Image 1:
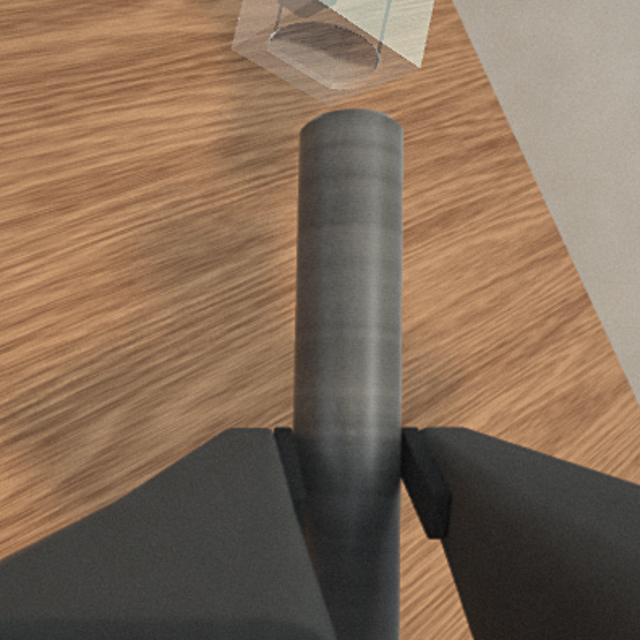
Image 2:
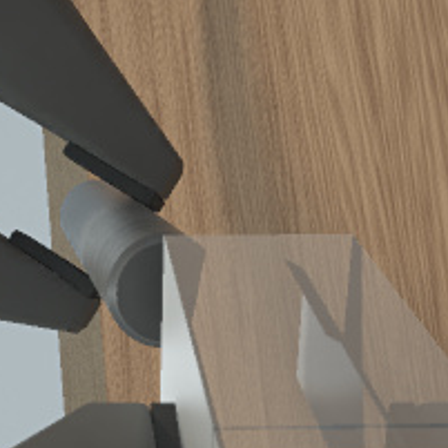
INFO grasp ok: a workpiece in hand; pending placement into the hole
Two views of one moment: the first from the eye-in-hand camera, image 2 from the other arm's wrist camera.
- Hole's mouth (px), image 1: (323, 58)
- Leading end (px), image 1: (350, 127)
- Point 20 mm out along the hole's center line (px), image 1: (292, 192)
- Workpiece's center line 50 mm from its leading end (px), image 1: (345, 519)
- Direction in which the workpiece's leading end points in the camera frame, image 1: [0.03, -0.99, 0.12]
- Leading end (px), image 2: (166, 292)
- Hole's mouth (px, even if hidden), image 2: (253, 322)
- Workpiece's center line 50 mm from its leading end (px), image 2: (115, 236)
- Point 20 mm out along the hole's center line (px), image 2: (228, 259)
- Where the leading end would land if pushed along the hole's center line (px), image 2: (175, 333)
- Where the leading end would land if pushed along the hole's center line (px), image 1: (369, 43)

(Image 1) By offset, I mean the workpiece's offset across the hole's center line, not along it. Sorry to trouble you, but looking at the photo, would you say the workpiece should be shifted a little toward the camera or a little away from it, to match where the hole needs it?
away

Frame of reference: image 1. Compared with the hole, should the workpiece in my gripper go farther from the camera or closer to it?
It should go farther from the camera.

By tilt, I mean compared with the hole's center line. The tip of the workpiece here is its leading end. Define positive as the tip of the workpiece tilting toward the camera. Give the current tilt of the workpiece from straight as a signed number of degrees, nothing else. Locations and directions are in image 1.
2

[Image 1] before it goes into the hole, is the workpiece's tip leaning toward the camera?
yes

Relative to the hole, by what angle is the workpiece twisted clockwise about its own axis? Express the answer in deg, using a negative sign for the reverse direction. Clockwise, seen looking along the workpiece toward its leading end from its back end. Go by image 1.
-11

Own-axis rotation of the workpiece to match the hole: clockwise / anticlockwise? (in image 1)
Clockwise

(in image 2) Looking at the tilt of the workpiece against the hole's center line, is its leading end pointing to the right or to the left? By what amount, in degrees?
Right, 8 deg

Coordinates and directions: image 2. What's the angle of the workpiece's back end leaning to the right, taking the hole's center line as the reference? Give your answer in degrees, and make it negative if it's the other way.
-8
